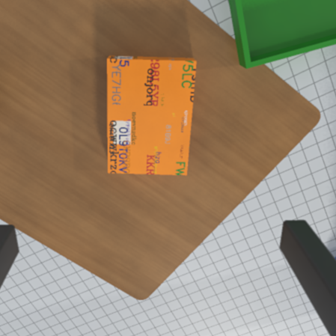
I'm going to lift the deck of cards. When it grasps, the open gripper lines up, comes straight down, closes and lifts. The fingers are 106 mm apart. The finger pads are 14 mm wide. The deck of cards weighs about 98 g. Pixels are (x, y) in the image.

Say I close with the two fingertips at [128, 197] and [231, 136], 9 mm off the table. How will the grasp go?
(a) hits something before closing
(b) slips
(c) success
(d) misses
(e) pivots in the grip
b
